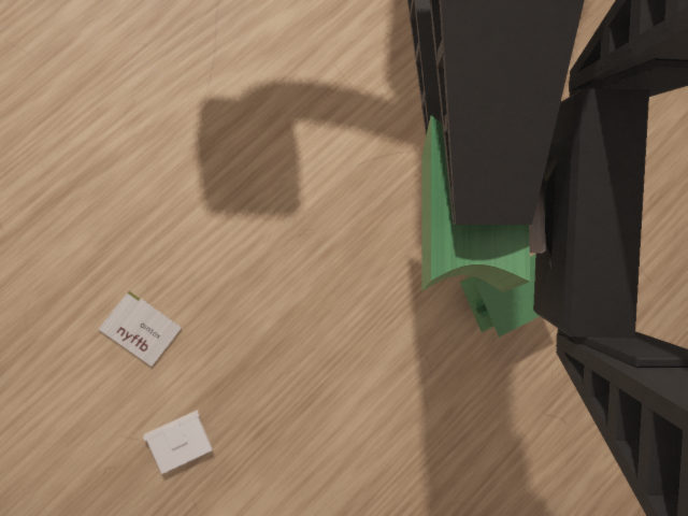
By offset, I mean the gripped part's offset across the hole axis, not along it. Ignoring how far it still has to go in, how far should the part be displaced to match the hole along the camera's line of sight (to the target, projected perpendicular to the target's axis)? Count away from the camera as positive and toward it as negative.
+7.9 mm

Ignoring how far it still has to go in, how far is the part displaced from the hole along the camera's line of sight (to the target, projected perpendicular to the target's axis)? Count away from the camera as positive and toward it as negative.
-7.9 mm

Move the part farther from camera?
Yes
